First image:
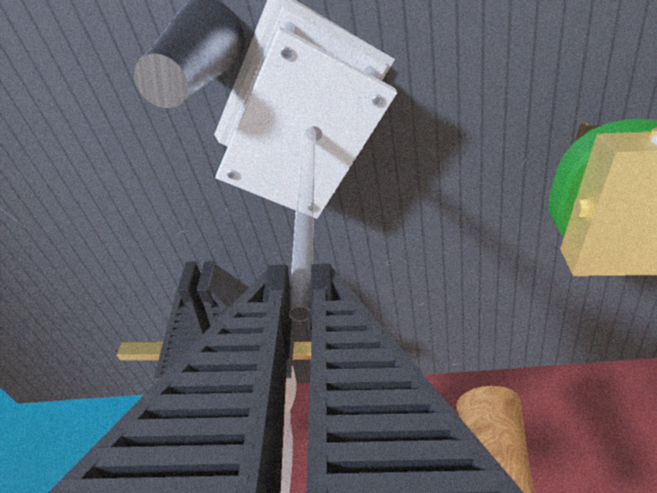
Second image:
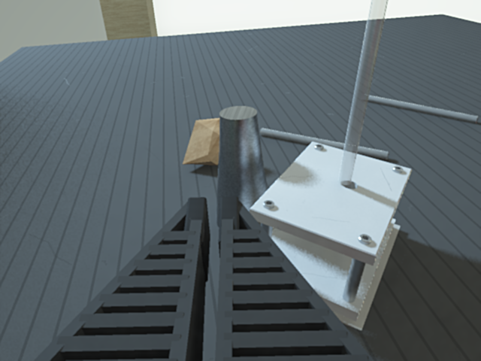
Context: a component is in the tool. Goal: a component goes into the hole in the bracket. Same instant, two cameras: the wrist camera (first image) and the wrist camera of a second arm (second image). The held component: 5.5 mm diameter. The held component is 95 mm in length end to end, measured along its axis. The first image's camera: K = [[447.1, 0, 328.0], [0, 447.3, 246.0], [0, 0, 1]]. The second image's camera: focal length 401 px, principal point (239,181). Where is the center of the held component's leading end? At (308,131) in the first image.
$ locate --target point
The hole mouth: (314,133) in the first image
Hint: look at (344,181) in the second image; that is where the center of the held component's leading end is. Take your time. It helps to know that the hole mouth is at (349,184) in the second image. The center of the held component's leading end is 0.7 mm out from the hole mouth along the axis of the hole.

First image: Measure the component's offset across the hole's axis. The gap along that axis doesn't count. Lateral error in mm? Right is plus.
-2.2 mm
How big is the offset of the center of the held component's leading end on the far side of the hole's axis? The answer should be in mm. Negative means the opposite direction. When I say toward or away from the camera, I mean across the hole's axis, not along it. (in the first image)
-1.2
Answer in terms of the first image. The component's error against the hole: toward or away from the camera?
Toward
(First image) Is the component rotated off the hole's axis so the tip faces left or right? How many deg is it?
right, 1°
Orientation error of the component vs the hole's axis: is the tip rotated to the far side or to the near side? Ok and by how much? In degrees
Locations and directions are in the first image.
0°
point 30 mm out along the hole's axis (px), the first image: (314,173)
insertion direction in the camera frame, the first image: [-0.03, -0.65, 0.76]
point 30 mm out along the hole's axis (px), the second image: (364,120)
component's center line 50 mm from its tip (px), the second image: (366,66)
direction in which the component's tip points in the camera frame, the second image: [-0.02, 0.84, 0.55]
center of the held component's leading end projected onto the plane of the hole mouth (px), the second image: (344,182)
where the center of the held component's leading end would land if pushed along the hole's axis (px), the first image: (308,130)
